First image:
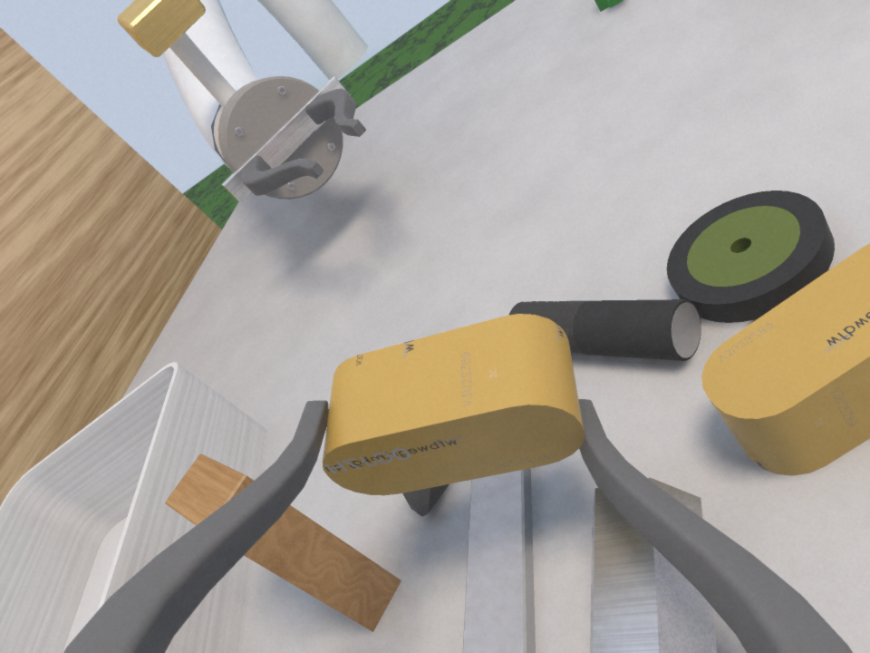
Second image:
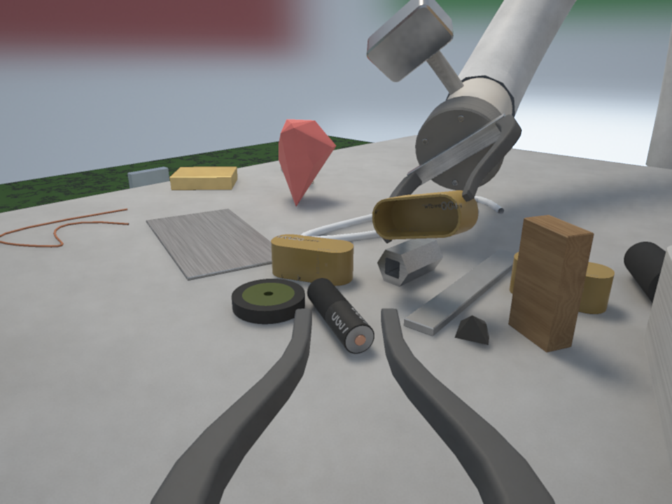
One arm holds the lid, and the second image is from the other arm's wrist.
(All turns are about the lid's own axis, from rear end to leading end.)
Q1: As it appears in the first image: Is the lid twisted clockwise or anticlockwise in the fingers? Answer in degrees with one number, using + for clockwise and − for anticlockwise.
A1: -22
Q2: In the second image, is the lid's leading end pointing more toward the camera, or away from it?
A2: Toward
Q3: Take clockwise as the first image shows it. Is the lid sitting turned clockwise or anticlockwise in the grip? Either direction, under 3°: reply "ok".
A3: Anticlockwise
